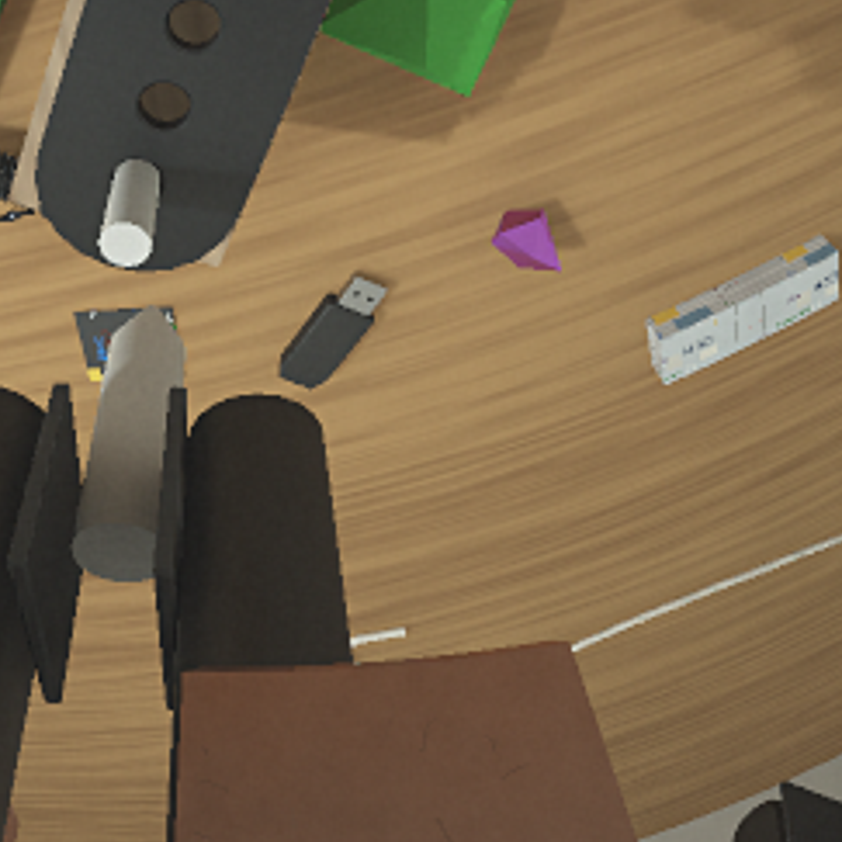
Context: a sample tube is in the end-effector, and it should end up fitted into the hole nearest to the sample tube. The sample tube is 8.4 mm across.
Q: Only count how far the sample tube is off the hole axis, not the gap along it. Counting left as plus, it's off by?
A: -2.3 mm
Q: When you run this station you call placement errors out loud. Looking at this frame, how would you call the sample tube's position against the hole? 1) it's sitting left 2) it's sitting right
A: 2
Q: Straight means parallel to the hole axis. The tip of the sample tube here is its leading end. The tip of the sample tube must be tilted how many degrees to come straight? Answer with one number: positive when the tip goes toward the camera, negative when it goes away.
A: +2.7°
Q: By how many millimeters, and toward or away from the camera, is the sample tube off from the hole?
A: 1.1 mm away from the camera.
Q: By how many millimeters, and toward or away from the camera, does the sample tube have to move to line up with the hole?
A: 1.1 mm toward the camera.
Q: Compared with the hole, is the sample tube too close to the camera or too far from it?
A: Too far
